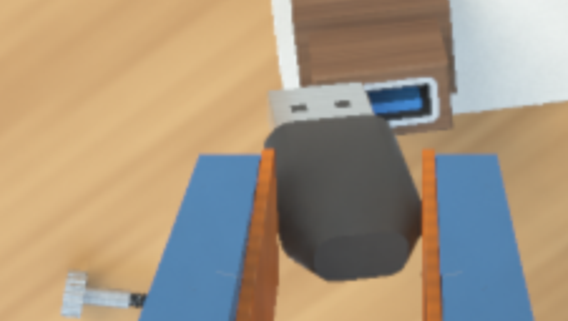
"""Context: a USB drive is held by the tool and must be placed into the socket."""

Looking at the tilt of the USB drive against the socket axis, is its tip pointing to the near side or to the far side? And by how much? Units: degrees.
Far side, 2°
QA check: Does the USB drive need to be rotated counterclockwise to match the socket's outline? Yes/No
Yes
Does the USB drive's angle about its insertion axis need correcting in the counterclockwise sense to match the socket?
Yes.
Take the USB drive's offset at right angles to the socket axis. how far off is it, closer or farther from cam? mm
closer, 4 mm
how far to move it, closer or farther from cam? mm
farther, 4 mm
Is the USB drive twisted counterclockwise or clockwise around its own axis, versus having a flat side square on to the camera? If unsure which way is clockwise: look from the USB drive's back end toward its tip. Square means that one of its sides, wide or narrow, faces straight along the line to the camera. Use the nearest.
Clockwise
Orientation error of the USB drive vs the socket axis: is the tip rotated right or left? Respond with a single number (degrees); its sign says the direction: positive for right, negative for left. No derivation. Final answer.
-6
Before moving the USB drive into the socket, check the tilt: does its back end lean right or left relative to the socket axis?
Right
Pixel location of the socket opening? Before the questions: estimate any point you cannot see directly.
(383, 104)
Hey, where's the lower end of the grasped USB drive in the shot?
(315, 101)
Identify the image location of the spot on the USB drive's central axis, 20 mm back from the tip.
(339, 182)
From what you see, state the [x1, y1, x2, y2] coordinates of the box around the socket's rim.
[333, 82, 433, 127]
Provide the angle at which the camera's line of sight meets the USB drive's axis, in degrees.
28°
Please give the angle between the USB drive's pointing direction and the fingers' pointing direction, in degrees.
12°
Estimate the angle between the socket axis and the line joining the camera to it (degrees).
29°
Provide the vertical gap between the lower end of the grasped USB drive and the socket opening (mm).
4 mm
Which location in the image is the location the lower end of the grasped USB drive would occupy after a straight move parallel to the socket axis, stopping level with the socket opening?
(314, 88)
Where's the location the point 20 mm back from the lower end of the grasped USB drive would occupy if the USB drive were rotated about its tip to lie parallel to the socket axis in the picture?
(321, 189)
